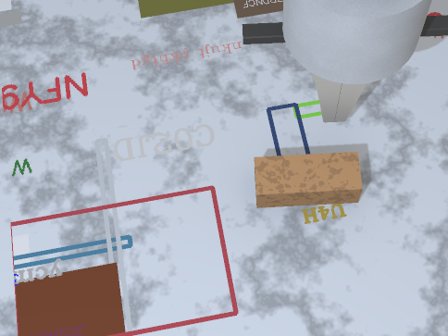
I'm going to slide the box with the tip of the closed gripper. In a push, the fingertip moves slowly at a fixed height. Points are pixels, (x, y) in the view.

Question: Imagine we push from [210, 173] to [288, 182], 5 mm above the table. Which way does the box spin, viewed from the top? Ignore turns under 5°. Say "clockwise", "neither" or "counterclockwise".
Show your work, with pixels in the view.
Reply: In the view, it goes mostly right.
The center of mass is at [306, 180].
The push's line passes through the center of mass.
Pushing right, through the center of mass, slides it with almost no turn.
Answer: neither
